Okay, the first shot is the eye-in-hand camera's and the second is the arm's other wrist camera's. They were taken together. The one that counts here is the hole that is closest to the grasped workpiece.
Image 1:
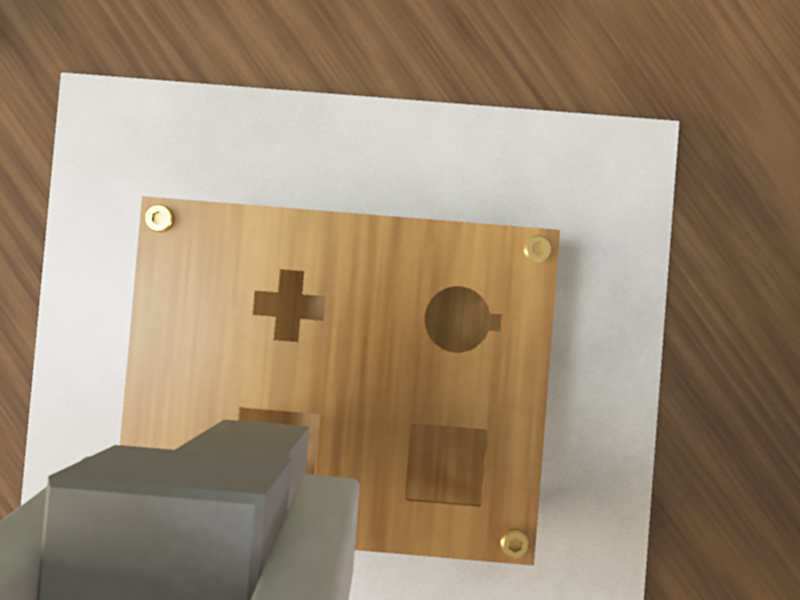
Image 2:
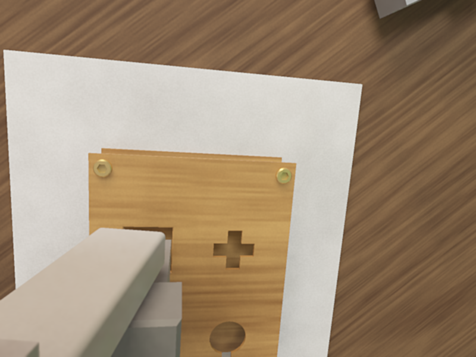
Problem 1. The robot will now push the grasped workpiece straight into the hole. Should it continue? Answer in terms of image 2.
Yes. It's lined up and straight, so slide it straight in.
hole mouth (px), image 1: [276, 450]
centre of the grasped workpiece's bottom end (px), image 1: [263, 465]
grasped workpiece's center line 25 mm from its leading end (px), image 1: [227, 505]
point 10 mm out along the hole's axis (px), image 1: [266, 461]
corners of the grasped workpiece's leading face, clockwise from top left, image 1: [224, 419], [309, 426], [302, 512], [216, 505]
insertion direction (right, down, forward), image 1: [0.01, 0.02, 1.00]
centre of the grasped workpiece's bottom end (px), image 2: [144, 264]
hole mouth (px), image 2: [147, 250]
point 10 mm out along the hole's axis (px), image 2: [145, 260]
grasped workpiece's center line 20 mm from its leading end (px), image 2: [136, 291]
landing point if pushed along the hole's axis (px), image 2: [147, 250]
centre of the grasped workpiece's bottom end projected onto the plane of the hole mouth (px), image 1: [276, 450]
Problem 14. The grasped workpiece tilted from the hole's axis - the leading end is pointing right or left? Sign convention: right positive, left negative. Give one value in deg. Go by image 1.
0
